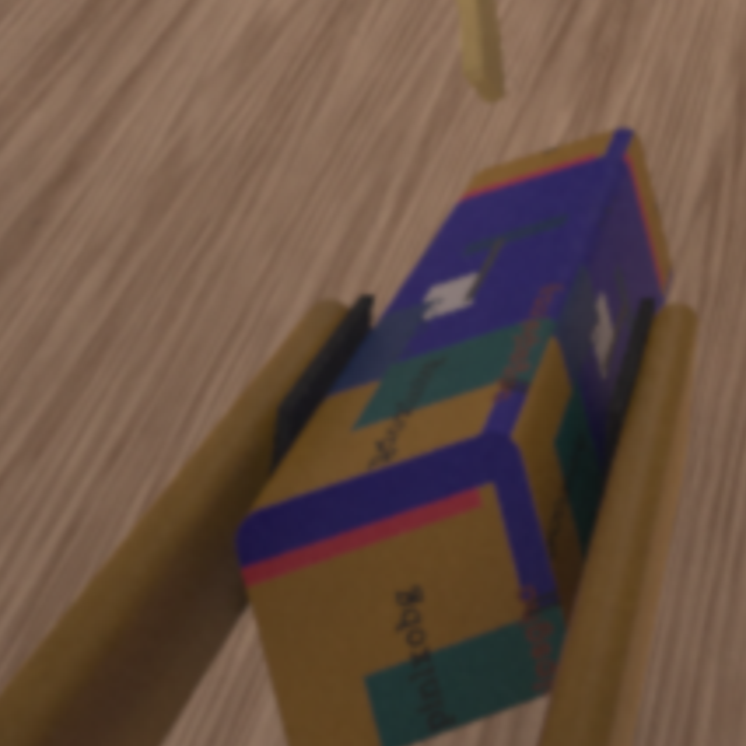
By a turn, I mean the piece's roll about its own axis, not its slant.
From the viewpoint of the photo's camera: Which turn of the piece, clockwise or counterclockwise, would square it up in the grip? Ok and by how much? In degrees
Clockwise, 19°
